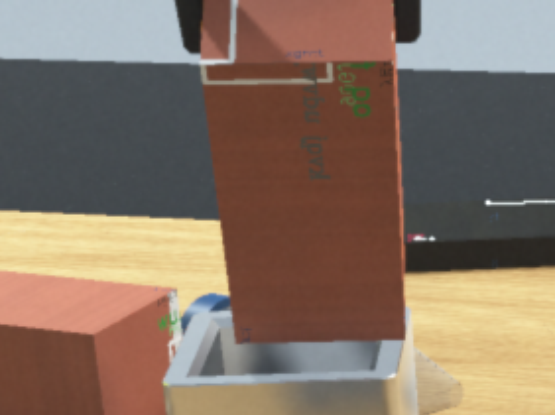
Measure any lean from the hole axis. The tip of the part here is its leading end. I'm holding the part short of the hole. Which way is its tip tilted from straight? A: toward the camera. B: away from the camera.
B
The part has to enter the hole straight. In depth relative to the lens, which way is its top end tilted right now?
Toward the lens
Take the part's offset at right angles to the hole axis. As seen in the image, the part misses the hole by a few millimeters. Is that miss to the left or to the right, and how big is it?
To the right, 8.9 mm
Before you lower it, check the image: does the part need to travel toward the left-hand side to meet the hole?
Yes
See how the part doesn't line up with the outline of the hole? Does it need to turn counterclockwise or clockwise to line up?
clockwise
